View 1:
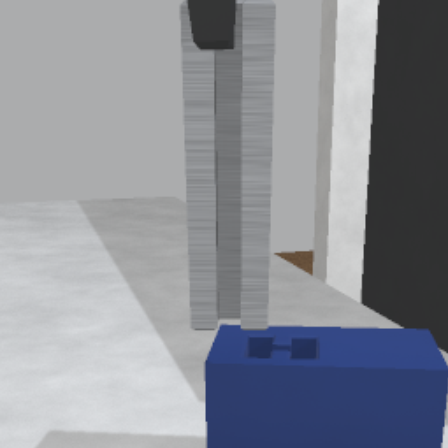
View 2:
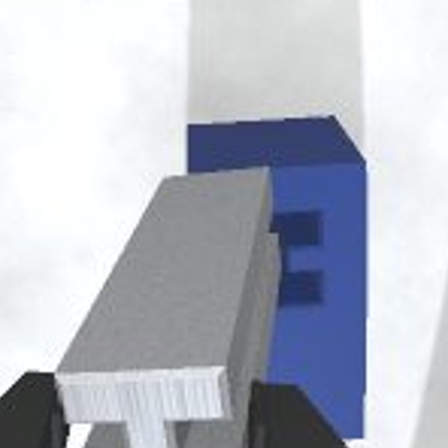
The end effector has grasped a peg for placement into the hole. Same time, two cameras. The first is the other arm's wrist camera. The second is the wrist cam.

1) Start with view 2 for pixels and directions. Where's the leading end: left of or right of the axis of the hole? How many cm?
1.03 cm left

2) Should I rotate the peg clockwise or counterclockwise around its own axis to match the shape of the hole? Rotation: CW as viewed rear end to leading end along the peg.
clockwise

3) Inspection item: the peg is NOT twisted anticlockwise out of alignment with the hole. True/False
False

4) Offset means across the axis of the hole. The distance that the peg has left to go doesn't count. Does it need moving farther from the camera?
Yes.

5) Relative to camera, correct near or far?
Far

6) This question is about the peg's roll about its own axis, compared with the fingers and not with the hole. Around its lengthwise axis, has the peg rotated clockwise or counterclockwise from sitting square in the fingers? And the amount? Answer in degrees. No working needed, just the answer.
11.2° counterclockwise

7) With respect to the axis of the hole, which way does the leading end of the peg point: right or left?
right

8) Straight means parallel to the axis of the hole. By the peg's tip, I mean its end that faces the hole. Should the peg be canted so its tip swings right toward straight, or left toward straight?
Left

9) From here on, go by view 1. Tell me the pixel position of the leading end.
[230, 315]

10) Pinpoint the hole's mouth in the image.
[281, 345]

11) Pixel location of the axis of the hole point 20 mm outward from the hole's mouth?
[282, 294]

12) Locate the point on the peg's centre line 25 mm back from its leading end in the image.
[229, 248]

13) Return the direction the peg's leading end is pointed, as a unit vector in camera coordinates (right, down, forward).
[0.00, 0.87, 0.49]

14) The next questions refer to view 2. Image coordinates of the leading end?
[223, 220]

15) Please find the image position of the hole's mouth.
[271, 262]

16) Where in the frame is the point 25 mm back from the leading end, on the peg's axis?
[211, 259]

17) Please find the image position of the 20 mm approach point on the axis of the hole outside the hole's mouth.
[278, 291]

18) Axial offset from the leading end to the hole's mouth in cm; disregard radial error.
1.51 cm

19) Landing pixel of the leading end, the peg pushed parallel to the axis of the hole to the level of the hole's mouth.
[221, 202]

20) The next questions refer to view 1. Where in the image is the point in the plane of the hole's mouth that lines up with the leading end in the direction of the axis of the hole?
[230, 355]

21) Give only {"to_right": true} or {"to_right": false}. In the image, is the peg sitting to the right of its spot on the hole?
{"to_right": false}

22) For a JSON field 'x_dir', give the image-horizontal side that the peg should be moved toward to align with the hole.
right
